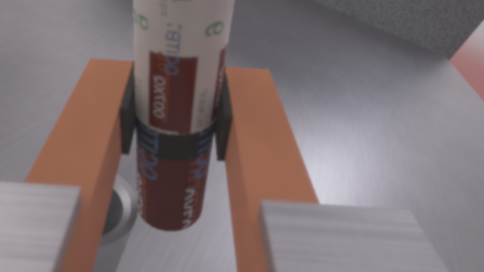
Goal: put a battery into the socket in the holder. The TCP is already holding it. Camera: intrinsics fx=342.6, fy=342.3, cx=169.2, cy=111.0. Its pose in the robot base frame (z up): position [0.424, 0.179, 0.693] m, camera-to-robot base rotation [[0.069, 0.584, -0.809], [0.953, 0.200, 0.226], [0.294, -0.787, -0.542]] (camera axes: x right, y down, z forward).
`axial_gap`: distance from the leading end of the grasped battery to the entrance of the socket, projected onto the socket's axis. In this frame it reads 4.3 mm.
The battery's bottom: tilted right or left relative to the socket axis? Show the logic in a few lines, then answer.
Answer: Bottom at [169, 204]
50 mm back along its center line: [179, 65]
If it were straight, that would be at [230, 71]
The difference has a component of 51.3 px left
At about 4.18 px/mm, that's 51.3 / 4.18 = 12.3 mm
Its back end leans asin(12.3 / 50) = 14° that way, so its bottom points right
So: Right

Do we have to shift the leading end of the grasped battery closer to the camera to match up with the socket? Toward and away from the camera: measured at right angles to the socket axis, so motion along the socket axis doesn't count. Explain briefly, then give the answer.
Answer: Bottom at [169, 204], socket at [89, 201]
Gap along the axis ≈ 4.3 mm
Pushed straight in, it lands at [166, 212]
Its miss has a component of 15.3 px farther from the camera
Scale that way ≈ 2.49 px/mm
Offset = 15.3 / 2.49 = 6.1 mm
So: Yes

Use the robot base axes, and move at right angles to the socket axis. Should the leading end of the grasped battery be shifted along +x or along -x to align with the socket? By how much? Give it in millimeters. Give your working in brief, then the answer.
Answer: Move right ≈ -24.3 mm, along [0.25, 0.97, 0.00]
Move farther from the camera ≈ -6.1 mm, along [-0.97, 0.25, 0.00]
x: -24.3 × 0.25 + -6.1 × -0.97 = -0.2 mm
So: -x, 0.2 mm

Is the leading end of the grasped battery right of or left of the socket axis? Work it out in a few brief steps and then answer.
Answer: Bottom at [169, 204], socket at [89, 201]
Gap along the axis ≈ 4.3 mm
Pushed straight in, it lands at [166, 212]
Its miss has a component of 76.0 px right
Scale that way ≈ 3.13 px/mm
Offset = 76.0 / 3.13 = 24.3 mm
So: Right

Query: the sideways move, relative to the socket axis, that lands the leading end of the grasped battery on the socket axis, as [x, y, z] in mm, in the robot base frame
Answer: [-0.1, -25.0, 0.0]

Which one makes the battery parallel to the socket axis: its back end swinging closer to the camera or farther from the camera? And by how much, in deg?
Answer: Farther, 4 deg

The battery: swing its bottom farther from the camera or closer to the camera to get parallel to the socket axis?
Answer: Closer

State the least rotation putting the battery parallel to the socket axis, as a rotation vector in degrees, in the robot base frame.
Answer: [-15, 0, 0]
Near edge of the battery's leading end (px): [163, 231]
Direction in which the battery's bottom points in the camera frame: [-0.04, 0.81, 0.58]
